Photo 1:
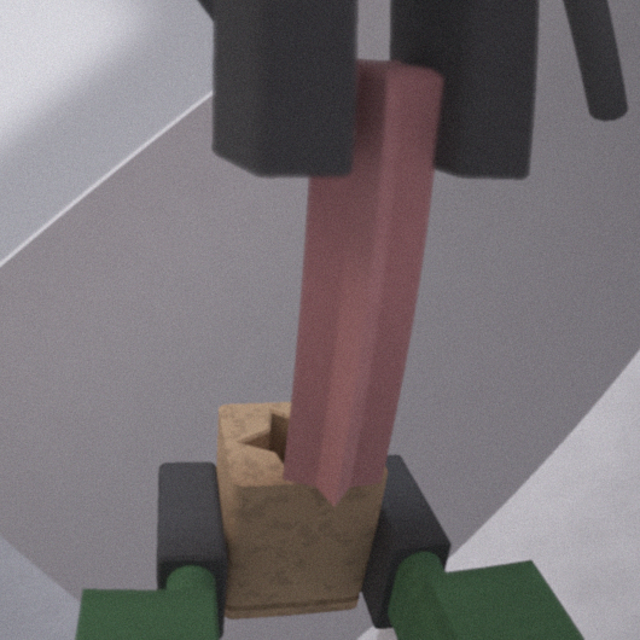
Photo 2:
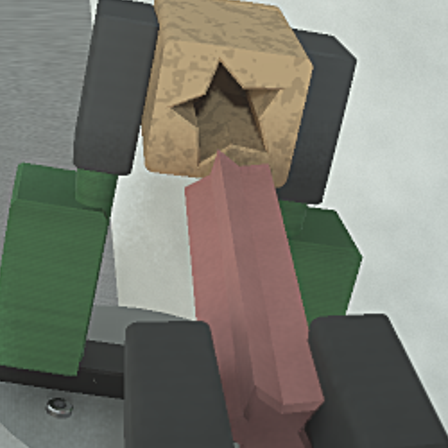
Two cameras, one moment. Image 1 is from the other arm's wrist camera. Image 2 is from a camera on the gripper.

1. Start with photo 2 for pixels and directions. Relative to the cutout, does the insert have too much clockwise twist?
No.
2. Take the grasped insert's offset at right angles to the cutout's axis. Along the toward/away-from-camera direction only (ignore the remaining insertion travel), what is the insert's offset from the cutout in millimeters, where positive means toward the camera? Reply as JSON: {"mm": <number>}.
{"mm": -11}
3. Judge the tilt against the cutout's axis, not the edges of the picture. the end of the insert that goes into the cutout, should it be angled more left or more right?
left
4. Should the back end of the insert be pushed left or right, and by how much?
Right, 2°
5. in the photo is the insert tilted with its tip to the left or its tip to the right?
right
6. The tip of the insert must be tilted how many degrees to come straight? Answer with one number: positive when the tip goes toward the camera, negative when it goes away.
-4°
